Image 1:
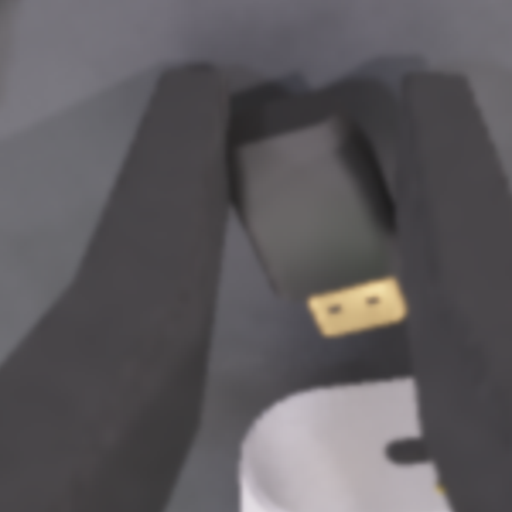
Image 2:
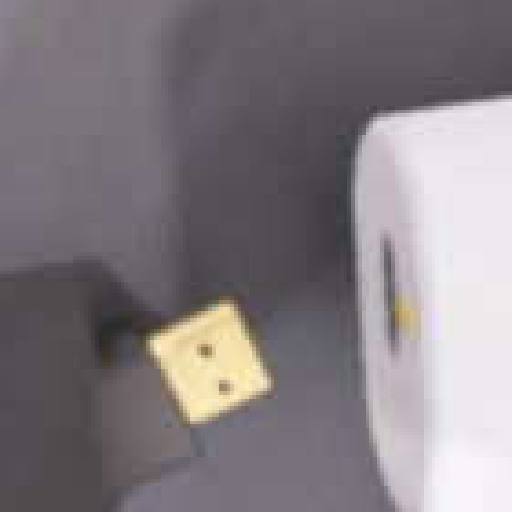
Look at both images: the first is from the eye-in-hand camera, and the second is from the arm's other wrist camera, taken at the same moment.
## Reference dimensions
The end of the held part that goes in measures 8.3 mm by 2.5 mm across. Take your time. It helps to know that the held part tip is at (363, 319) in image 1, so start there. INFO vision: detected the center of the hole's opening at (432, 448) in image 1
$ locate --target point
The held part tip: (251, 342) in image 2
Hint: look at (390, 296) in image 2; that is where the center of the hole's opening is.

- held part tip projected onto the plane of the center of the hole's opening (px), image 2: (363, 328)
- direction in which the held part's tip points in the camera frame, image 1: [0.31, 0.80, 0.51]
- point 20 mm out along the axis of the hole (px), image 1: (447, 274)
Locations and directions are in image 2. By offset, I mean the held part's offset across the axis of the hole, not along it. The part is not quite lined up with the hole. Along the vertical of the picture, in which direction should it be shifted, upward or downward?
Upward
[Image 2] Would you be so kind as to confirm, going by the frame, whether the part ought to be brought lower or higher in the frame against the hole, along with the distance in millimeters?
Higher, 2 mm
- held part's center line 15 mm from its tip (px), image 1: (314, 201)
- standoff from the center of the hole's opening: 9 mm
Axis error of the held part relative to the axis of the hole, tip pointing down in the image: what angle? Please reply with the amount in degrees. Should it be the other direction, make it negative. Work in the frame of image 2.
-19
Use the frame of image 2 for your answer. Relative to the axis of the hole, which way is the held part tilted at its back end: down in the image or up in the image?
down
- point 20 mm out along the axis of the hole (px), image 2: (98, 335)
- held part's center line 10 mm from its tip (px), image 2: (134, 399)
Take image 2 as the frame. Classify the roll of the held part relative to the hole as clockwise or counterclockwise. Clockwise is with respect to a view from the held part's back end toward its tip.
clockwise
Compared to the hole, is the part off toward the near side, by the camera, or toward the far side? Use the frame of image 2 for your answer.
Toward the far side, 10 mm.
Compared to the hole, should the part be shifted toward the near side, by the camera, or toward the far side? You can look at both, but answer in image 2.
Toward the near side, 10 mm.
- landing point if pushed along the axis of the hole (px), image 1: (360, 387)
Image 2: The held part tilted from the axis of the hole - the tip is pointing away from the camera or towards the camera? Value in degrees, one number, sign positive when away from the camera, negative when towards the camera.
-5
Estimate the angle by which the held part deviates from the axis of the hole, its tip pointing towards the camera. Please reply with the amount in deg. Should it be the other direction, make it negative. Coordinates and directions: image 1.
-7
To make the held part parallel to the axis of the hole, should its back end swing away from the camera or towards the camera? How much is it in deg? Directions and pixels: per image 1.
7° away
